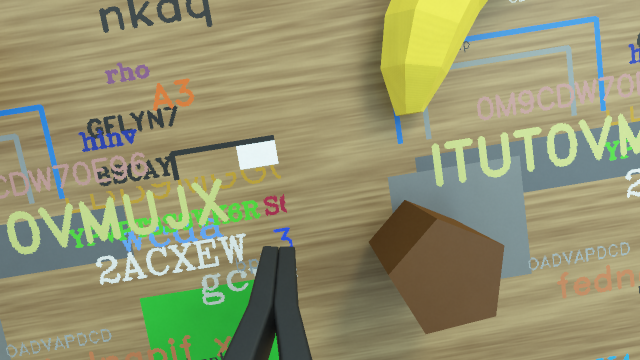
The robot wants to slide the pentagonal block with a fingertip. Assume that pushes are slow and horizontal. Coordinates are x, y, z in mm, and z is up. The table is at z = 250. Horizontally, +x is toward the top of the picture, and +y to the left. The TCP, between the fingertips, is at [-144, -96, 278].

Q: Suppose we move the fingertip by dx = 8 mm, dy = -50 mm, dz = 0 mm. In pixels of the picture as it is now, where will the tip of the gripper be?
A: [416, 241]

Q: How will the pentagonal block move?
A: It slides, and turns clockwise by about 15° (seen from above).
